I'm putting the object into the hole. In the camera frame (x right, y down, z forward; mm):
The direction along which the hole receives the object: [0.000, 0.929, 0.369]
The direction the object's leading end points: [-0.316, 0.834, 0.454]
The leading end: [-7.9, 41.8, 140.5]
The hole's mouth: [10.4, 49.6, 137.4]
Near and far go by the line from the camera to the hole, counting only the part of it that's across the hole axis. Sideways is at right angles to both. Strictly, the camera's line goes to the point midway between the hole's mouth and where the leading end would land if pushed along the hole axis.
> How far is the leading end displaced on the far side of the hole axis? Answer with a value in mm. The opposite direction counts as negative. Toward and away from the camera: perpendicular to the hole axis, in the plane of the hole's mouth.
5.7
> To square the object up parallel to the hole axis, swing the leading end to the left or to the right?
Right
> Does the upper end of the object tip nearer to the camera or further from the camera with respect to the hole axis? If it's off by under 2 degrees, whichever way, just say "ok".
Nearer
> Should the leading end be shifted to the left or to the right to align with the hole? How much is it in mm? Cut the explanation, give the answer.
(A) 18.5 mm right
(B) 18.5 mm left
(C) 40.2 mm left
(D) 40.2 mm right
A
